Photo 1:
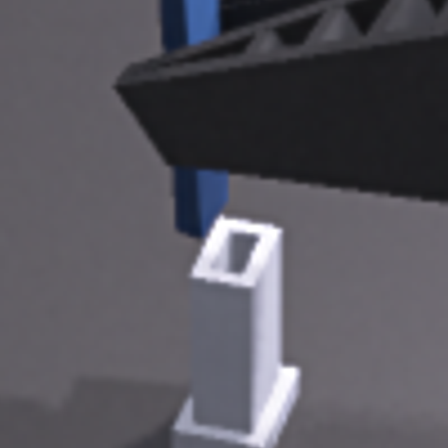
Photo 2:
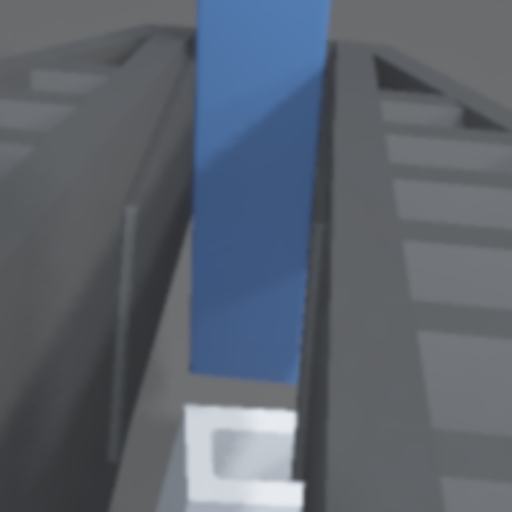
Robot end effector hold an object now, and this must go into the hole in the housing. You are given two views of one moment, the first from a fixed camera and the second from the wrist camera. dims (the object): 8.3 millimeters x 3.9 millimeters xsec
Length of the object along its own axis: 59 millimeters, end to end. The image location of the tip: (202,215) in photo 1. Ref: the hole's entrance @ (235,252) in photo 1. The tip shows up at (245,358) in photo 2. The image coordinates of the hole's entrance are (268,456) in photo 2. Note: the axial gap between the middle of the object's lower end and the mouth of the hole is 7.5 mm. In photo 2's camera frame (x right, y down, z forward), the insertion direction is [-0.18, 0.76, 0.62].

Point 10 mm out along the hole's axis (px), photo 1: (235,190)
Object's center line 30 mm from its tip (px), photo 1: (191,45)
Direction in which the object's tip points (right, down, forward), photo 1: [0.01, 0.68, 0.73]
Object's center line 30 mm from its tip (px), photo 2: (259,82)
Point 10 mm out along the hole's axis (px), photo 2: (294,379)
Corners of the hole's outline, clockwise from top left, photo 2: (210,427), (322,434), (327,485), (212,479)
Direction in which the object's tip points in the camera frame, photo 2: [-0.03, 0.77, 0.64]
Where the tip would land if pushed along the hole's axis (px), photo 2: (227,416)
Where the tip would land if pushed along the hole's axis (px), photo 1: (203,261)
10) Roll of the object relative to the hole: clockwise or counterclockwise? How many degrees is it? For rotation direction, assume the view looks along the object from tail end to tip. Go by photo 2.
Clockwise, 9°
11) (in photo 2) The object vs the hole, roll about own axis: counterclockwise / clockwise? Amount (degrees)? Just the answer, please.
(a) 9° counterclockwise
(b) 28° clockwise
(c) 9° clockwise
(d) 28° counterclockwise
c
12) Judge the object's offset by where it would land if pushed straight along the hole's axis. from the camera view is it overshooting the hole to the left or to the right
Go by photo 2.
to the left
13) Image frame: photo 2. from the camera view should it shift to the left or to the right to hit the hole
to the right
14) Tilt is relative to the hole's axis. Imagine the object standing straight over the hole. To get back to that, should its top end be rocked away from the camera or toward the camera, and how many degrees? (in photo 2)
Away from the camera, 3 degrees.
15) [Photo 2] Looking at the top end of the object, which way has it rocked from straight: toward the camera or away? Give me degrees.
Toward the camera, 3°
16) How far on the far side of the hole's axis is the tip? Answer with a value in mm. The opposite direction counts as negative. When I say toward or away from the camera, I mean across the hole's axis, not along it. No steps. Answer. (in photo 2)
2.4
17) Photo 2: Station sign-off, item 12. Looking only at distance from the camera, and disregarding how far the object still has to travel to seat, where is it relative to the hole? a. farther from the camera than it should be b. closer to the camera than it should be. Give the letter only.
a
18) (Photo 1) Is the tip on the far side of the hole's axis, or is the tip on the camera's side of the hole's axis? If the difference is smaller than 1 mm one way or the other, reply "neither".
Camera's side
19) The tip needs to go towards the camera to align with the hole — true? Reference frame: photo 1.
No
